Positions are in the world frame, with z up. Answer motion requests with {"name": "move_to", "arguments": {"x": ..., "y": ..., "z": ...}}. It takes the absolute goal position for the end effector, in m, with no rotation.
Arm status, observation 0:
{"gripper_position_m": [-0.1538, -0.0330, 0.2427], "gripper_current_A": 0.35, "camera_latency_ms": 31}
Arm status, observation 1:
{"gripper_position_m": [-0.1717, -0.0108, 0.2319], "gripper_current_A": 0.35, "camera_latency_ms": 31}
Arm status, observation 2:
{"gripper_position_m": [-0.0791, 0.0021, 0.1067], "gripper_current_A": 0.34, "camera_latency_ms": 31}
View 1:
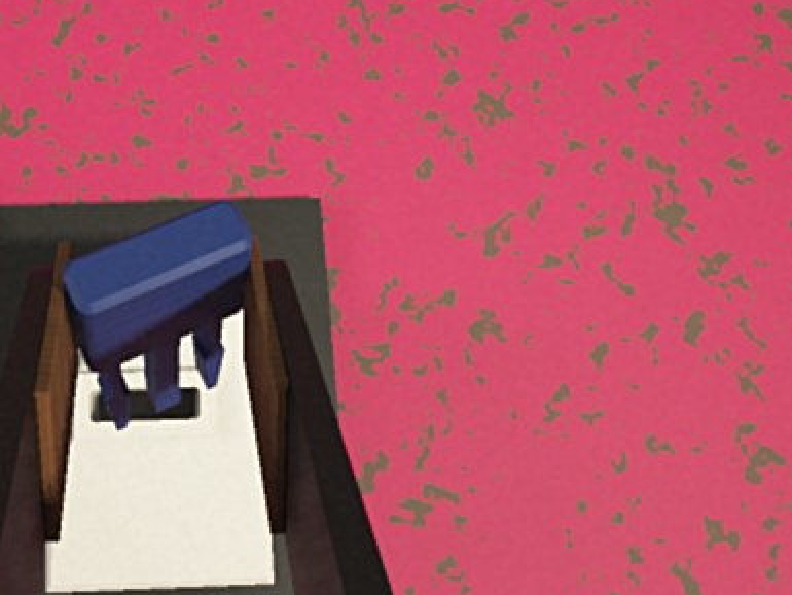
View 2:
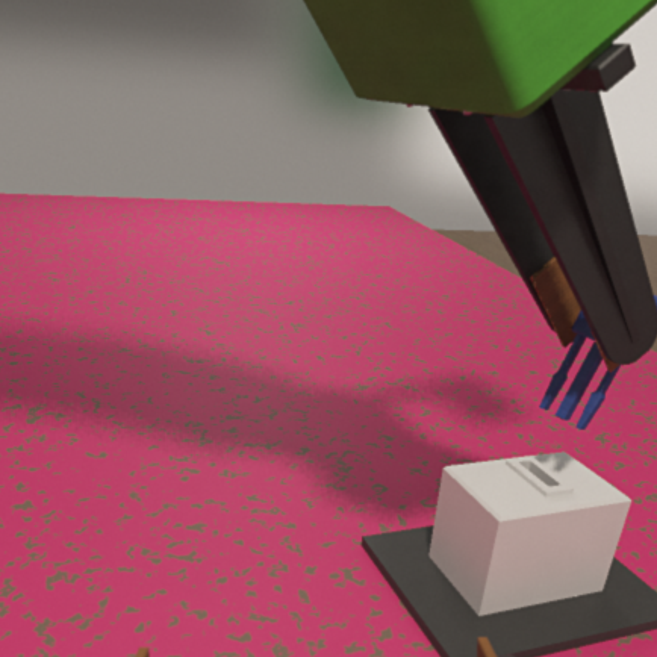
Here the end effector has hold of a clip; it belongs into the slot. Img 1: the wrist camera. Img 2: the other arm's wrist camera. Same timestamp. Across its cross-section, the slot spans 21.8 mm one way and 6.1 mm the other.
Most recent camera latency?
31 ms
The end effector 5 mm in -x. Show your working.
Now at [-0.0791, 0.0021, 0.1067]
Move by [-0.0050, 0.0000, 0.0000]
x: -0.0791 - 0.0050 = -0.0841
y: 0.0021 + 0.0000 = 0.0021
z: 0.1067 + 0.0000 = 0.1067
So: {"name": "move_to", "arguments": {"x": -0.0841, "y": 0.0021, "z": 0.1067}}
